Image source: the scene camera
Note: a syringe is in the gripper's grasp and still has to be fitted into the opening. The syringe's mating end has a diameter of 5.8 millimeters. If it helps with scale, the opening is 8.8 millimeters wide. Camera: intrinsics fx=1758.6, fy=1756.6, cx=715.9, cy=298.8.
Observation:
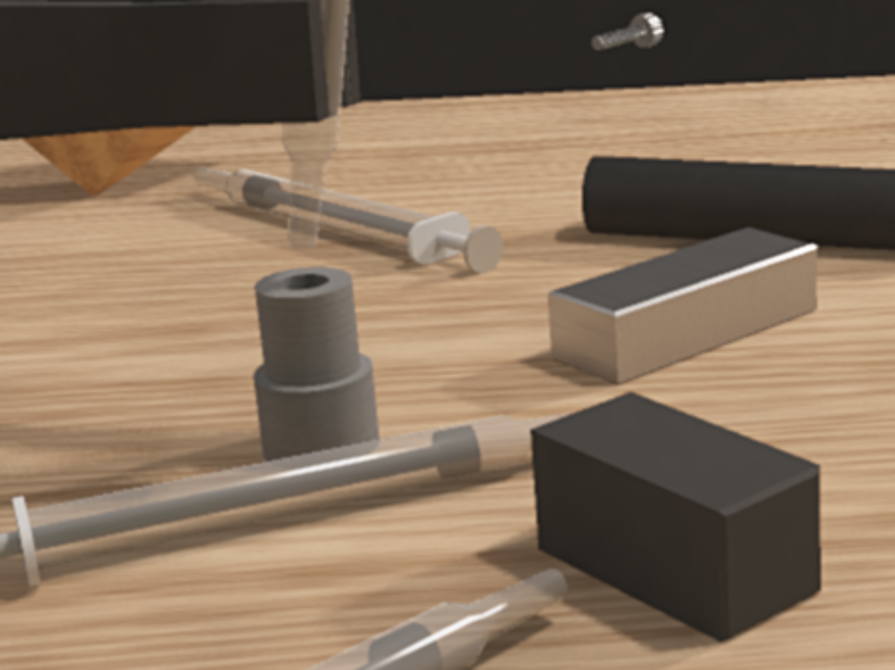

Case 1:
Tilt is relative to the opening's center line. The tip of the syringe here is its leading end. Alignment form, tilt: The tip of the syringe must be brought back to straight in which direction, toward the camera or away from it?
The tip must be brought back 8° toward the camera.

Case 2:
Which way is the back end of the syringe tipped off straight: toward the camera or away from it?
The back end is tipped toward the camera.

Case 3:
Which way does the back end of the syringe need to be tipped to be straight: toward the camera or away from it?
The back end needs to be tipped away from the camera.

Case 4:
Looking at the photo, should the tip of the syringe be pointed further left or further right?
It should be pointed further right.
